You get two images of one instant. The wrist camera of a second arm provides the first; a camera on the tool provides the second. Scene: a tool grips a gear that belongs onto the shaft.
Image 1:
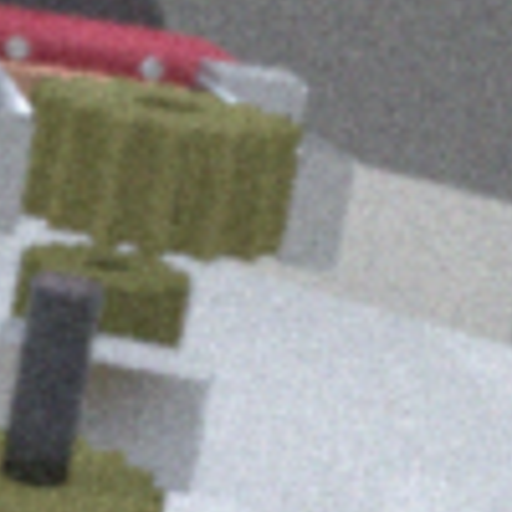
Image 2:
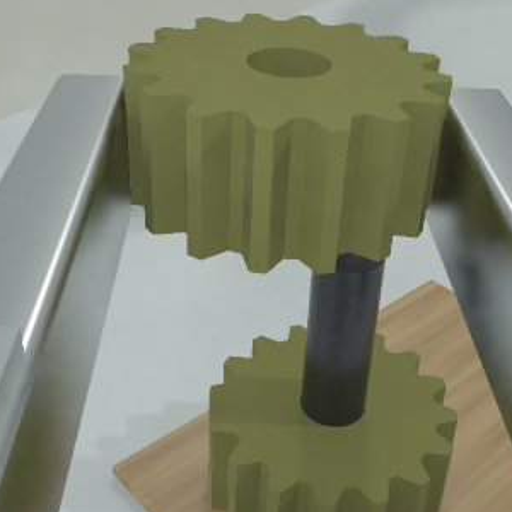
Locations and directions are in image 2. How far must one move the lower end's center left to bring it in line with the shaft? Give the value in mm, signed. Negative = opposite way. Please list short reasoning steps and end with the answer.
Lower end at (281,188), shaft at (349,251)
Gap along the axis ≈ 13.6 mm
Pushed straight on, it lands at (277,251)
Its miss has a component of 71.7 px left
Scale that way ≈ 5.28 px/mm
Offset = 71.7 / 5.28 = 13.6 mm
So: -13.6
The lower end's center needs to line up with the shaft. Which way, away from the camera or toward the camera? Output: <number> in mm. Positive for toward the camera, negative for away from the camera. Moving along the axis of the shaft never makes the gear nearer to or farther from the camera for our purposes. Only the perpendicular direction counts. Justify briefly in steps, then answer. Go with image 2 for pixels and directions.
Image 2: lower end at (281,188), shaft at (349,251)
Image 1: lower end at (148,223), shaft at (68,283)
Let g be the gap along the axis, d the offset away from image 2's camera, and s the offset to the right in image 2
s ≈ -13.6 mm
In image 2 it looks 9.8 mm out along the axis: 0.84 g + 0.55 d + 0.03 s = 9.8
In image 1 it looks 14.0 mm out along the axis: 0.97 g - 0.26 d - 0.02 s = 14.0
Solving: g = 13.6 mm, d = -2.2 mm
So: -2.2
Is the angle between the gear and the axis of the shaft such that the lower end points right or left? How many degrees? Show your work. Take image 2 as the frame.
Lower end at (281,188)
20 mm back along its center line: (287,84)
If it were straight, that would be at (287,84)
The difference has a component of 0.6 px right
At about 5.97 px/mm, that's 0.6 / 5.97 = 0.1 mm
Its rear end leans asin(0.1 / 20) = 0° that way
So: 0°
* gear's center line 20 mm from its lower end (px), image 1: (166,124)
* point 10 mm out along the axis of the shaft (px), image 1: (77,233)
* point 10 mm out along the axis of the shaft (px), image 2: (354,206)
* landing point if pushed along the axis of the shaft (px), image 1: (136,290)
